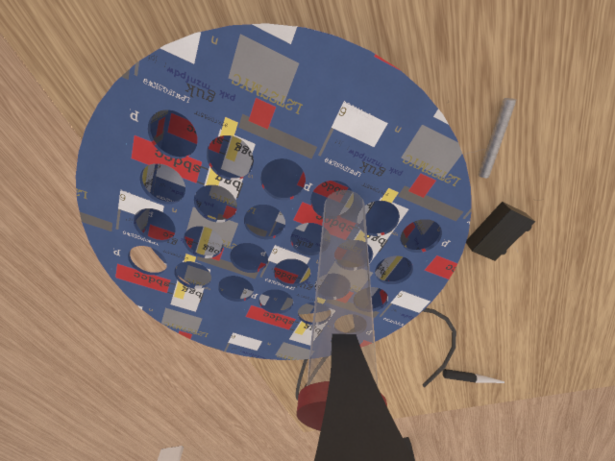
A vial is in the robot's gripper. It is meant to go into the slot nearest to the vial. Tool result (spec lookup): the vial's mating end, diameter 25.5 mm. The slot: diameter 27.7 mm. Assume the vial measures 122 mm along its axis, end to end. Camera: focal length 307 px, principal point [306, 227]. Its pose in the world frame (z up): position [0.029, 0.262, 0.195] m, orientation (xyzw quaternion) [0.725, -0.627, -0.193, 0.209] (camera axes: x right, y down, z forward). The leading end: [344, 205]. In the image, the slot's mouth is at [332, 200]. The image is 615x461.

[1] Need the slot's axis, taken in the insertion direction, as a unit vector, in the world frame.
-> [0.00, 0.00, -1.00]
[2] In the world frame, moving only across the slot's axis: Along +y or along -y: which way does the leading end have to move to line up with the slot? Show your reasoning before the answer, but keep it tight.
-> Move right ≈ -7.0 mm, along [0.31, -0.95, 0.00]
Move farther from the camera ≈ -4.3 mm, along [-0.95, -0.31, 0.00]
y: -7.0 × -0.95 + -4.3 × -0.31 = 8.0 mm
Answer: +y
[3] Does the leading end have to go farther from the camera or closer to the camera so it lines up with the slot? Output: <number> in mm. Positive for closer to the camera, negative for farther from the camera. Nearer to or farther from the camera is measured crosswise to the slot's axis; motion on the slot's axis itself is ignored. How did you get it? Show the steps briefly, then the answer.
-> Leading end at [344, 205], slot at [332, 200]
Gap along the axis ≈ 1.9 mm
Pushed straight in, it lands at [344, 204]
Its miss has a component of 5.9 px farther from the camera
Scale that way ≈ 1.38 px/mm
Offset = 5.9 / 1.38 = 4.3 mm
Answer: 4.3
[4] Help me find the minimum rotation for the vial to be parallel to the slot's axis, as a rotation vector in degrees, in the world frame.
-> [4, 8, 0]
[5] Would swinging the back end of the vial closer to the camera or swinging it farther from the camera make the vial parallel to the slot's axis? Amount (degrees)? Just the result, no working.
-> 6° closer
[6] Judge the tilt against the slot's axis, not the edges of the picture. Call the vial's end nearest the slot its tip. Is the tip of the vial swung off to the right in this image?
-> Yes.
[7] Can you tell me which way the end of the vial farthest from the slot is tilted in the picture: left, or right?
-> Left
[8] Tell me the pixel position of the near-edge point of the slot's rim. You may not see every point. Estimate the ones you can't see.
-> [329, 180]
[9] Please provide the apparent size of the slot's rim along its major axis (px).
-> 44
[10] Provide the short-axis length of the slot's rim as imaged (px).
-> 38
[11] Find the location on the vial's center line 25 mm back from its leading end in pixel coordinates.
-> [344, 231]
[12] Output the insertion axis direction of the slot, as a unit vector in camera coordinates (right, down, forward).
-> [0.02, -0.54, 0.84]
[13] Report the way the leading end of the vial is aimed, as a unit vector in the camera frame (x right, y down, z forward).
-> [0.10, -0.64, 0.76]
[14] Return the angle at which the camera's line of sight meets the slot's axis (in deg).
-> 28
